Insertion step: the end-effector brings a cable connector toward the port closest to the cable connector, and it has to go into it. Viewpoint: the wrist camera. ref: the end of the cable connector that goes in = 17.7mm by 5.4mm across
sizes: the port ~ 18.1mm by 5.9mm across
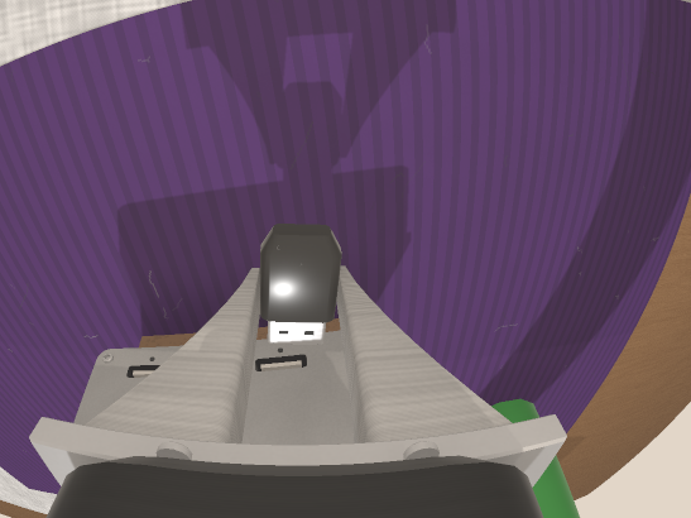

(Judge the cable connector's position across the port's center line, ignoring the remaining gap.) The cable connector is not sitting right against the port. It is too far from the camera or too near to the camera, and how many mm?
Too near to the camera, by 2.9 mm.
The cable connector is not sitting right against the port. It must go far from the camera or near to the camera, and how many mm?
Far from the camera, by 2.9 mm.
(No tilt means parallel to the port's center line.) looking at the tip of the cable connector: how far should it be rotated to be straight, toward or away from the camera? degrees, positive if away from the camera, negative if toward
+5°
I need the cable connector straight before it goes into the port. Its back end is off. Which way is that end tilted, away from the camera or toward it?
Away from the camera.
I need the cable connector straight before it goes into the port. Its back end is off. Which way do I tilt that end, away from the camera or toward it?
Toward the camera.
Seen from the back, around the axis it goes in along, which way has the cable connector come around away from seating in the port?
Clockwise
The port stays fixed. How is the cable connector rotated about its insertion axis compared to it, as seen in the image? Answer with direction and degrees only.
clockwise 3 degrees
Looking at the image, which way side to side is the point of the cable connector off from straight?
Left
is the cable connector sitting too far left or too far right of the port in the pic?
too far right
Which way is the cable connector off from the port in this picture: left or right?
right
